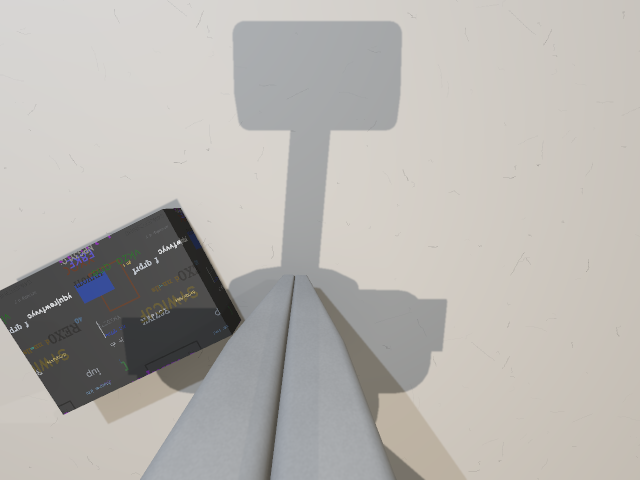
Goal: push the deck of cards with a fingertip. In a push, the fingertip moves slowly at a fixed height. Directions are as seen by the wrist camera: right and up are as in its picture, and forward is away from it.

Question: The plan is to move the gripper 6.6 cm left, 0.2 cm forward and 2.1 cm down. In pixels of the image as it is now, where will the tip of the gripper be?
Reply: (160, 328)

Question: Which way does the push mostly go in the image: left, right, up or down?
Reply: left

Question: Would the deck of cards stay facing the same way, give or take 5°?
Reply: No

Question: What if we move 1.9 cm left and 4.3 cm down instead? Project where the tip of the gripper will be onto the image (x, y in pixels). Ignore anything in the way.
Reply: (256, 375)

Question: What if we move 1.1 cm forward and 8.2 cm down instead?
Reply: (297, 441)
